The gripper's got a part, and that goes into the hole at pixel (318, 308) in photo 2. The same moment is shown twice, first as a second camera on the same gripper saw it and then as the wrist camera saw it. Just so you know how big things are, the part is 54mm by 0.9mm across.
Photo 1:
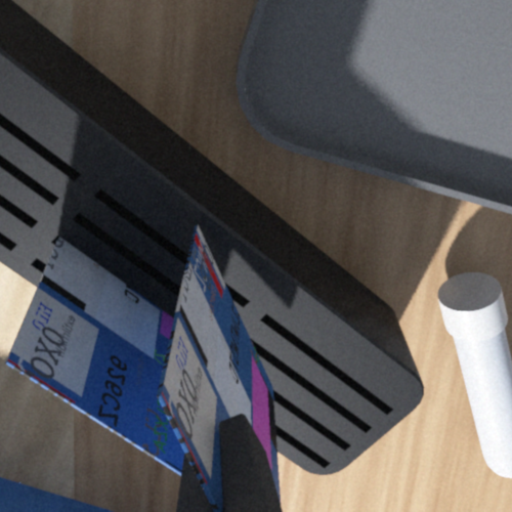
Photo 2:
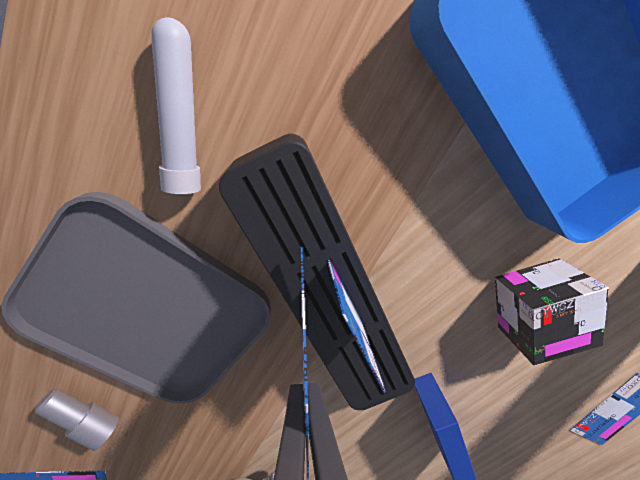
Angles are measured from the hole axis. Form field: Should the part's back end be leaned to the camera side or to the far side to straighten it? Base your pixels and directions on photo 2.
The back end should be leaned 10° to the camera side.

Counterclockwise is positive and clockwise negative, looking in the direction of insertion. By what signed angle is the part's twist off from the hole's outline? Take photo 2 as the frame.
-24°

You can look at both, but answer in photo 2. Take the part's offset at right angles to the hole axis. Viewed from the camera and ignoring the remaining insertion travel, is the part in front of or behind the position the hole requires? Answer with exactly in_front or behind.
in_front

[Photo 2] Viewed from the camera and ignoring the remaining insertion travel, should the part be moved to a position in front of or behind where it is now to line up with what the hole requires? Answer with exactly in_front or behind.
behind

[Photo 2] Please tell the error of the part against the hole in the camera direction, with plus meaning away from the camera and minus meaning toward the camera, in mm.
-22 mm

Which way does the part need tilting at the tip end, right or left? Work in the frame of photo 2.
Left

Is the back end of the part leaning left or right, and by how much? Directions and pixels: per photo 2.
Left, 3°

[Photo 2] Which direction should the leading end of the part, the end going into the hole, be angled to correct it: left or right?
left

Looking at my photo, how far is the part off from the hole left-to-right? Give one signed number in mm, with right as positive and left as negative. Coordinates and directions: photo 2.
-8 mm
